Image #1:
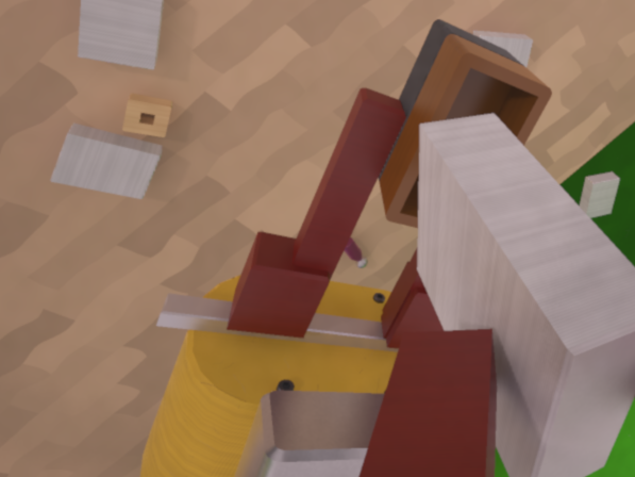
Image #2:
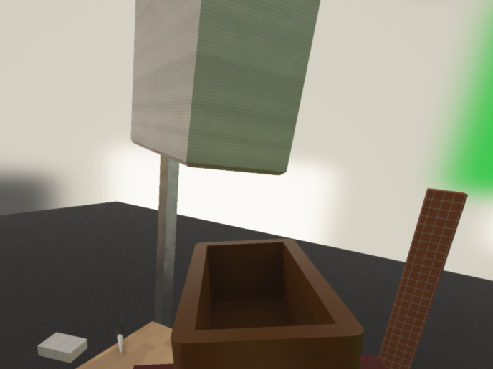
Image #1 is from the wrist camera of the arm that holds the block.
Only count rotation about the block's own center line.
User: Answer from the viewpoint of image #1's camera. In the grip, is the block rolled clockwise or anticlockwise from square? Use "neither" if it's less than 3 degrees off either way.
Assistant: Clockwise
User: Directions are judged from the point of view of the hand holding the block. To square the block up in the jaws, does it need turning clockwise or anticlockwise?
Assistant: Anticlockwise
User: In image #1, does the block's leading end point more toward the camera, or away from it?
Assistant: Away
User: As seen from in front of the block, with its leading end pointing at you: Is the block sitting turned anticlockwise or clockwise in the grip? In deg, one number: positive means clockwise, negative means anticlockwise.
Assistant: -10.7
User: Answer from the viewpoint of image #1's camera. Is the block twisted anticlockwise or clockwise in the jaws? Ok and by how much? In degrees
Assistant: Clockwise, 10.7 degrees
